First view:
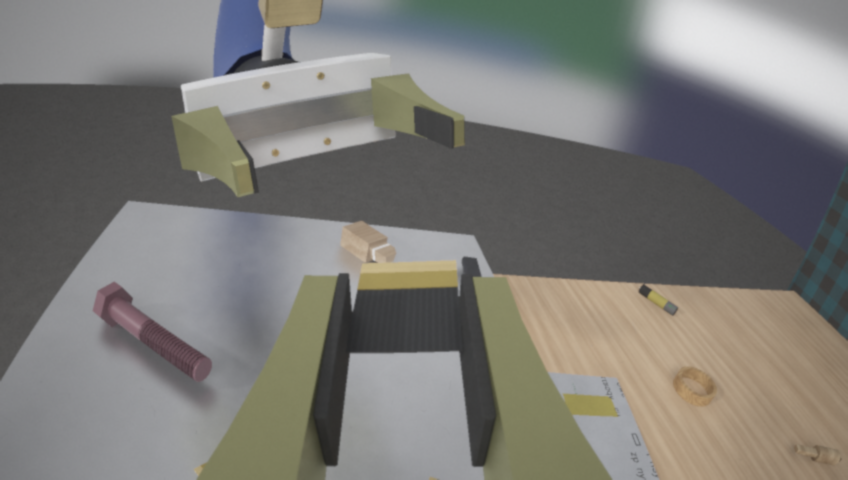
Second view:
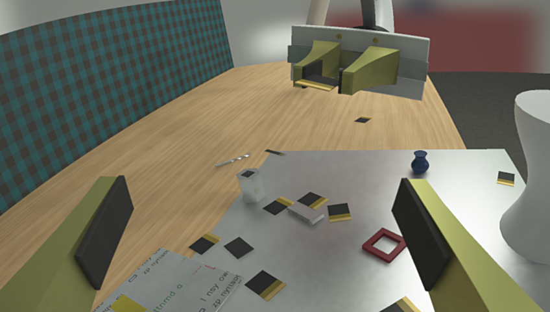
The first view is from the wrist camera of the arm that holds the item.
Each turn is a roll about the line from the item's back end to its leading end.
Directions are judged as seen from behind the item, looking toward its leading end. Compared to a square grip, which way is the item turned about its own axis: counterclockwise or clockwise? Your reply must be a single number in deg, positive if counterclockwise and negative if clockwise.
+5
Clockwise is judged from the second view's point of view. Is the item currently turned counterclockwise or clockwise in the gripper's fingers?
clockwise
